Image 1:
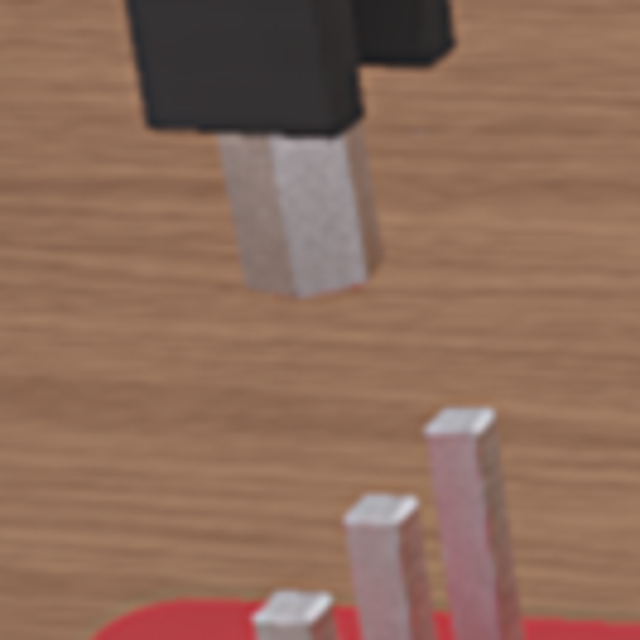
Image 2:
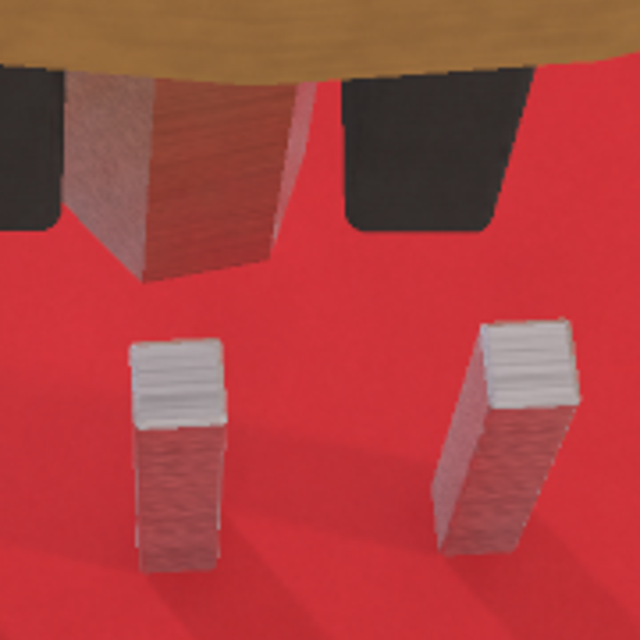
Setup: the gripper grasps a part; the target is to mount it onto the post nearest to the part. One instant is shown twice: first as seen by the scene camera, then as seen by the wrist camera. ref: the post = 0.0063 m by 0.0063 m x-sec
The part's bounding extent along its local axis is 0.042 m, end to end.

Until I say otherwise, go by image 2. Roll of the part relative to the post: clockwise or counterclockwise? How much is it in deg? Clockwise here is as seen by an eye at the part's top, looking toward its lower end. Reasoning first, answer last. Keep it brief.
Across its lower end, its midline runs from (64, 197) to (296, 155)
Matched to the post, that would run from (62, 180) to (299, 171)
So it's rolled about 9° counterclockwise
Final answer: Counterclockwise, 9 degrees
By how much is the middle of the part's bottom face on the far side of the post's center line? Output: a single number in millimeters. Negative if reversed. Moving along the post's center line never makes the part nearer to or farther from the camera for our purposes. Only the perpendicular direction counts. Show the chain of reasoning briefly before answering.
Image 2: lower end at (181, 176), post at (178, 381)
Image 1: lower end at (315, 275), post at (380, 506)
Let g be the gap along the axis, d the offset away from image 2's camera, and s the offset to the right in image 2
s ≈ 0.0 mm
In image 2 it looks 12.2 mm out along the axis: 0.34 g + 0.94 d = 12.2
In image 1 it looks 24.9 mm out along the axis: 0.92 g + 0.2 d + 0.35 s = 24.9
Solving: g = 26.3 mm, d = 3.5 mm
Final answer: 3.5
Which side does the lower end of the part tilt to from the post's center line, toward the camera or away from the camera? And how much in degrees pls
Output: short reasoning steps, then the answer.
Lower end at (181, 176)
10 mm back along its center line: (188, 96)
If it were straight, that would be at (182, 103)
The difference has a component of 7.1 px away from the camera
At about 15.93 px/mm, that's 7.1 / 15.93 = 0.4 mm
Its top leans asin(0.4 / 10) = 2° that way, so its lower end points toward the camera
Final answer: Toward, 2 degrees
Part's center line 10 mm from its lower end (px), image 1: (299, 184)
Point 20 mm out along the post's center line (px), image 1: (354, 334)
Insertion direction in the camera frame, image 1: [0.05, 0.87, 0.50]
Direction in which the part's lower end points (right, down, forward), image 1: [0.09, 0.89, 0.46]
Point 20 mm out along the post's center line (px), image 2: (179, 270)
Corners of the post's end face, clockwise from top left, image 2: (136, 346), (214, 342), (220, 416), (141, 420)
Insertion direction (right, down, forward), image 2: [-0.01, 0.42, 0.91]
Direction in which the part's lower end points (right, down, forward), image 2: [-0.04, 0.46, 0.89]
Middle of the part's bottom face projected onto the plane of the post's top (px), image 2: (179, 333)
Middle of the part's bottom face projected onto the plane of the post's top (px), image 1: (350, 504)
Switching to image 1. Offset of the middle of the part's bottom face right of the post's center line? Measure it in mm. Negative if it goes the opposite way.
-3.0
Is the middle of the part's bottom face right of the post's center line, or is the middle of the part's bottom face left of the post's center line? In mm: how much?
Left, 3.0 mm
